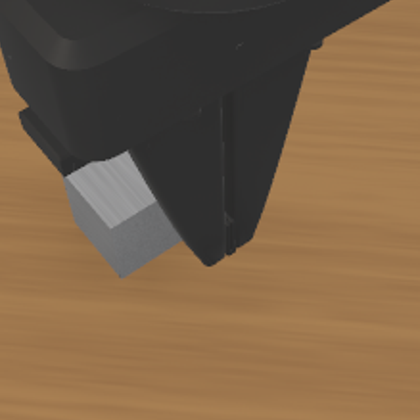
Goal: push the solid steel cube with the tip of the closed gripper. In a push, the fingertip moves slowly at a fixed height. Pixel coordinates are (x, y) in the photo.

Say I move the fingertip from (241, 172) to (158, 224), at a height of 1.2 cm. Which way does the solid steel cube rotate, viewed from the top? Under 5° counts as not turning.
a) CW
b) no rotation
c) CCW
a
